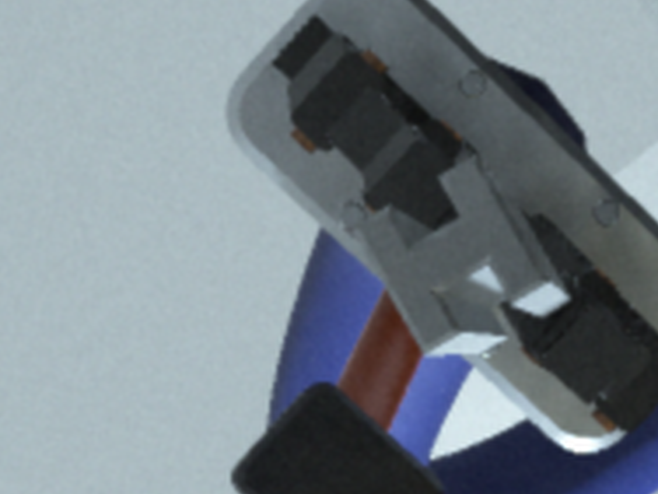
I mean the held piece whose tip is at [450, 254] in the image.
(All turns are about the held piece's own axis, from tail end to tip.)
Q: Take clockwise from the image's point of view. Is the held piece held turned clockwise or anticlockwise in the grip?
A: clockwise
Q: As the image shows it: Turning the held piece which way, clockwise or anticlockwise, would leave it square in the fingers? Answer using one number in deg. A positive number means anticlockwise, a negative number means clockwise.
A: 17
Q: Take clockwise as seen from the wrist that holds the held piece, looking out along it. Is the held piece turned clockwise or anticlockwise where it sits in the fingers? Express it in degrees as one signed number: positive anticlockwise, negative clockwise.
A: 17
